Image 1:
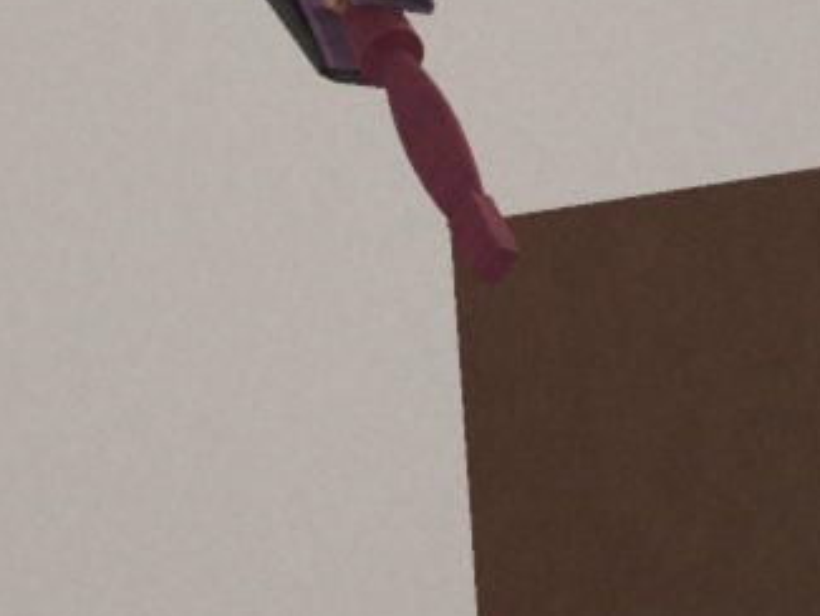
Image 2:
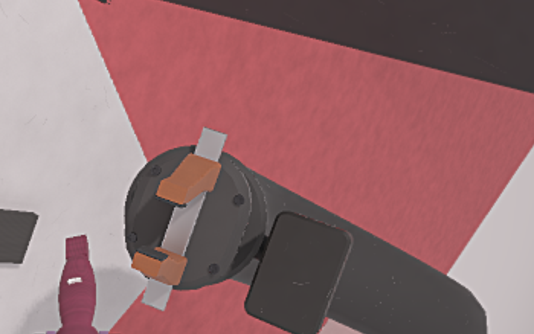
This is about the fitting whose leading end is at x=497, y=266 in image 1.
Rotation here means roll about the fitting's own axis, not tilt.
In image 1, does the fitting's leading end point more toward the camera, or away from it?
Toward

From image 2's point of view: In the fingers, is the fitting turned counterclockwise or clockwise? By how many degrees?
Counterclockwise, 12.9 degrees

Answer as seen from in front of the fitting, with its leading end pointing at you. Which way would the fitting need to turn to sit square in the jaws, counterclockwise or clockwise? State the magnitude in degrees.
Counterclockwise, 12.9 degrees

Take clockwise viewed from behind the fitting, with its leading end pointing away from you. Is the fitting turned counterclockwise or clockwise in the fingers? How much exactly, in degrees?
Counterclockwise, 12.9 degrees

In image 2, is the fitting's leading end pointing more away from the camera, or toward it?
Away
